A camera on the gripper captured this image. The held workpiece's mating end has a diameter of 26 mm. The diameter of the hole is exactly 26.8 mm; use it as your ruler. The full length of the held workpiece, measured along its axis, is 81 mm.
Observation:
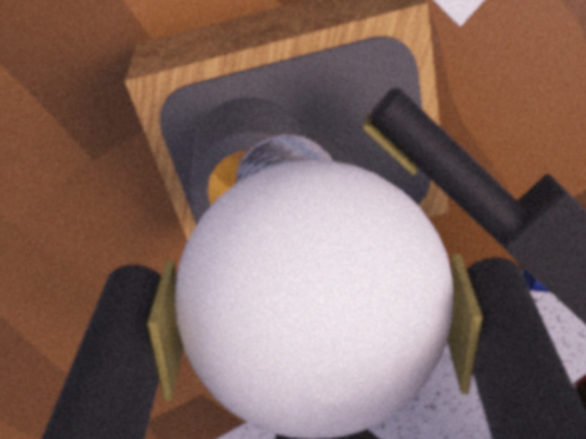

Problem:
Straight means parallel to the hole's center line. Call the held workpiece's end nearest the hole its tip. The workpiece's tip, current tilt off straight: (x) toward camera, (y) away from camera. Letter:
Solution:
y

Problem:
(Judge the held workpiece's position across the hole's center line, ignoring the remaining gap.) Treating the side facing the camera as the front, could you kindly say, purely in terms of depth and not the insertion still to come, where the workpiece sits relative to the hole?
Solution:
In front of it

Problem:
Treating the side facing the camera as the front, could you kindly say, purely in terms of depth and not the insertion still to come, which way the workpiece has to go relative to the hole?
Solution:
Toward the back

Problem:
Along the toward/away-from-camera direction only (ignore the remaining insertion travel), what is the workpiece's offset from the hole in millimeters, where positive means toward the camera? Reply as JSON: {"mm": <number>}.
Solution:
{"mm": 15}

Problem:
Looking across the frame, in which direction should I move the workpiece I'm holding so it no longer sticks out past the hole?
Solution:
To the left.
